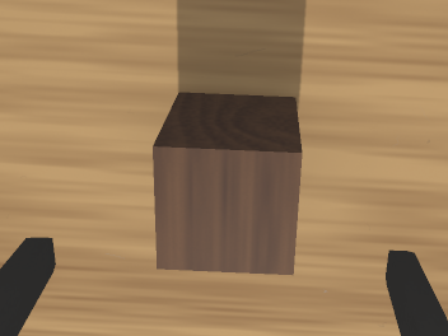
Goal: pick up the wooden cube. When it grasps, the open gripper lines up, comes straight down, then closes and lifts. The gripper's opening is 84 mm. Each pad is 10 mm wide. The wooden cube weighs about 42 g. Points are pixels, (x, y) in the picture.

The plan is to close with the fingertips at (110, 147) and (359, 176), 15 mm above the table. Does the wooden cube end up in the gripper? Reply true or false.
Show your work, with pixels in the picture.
Way in: clear.
The fingers overlap it by 26 mm from their tips.
Width at the pads: 41 mm
Once gripped, the pads press on it about 5° from head-on.
Weight: about 42 g
Center of mass: (231, 176), 3 mm horizontally from the middle of where it's gripped
The pads can hold that.
Answer: true
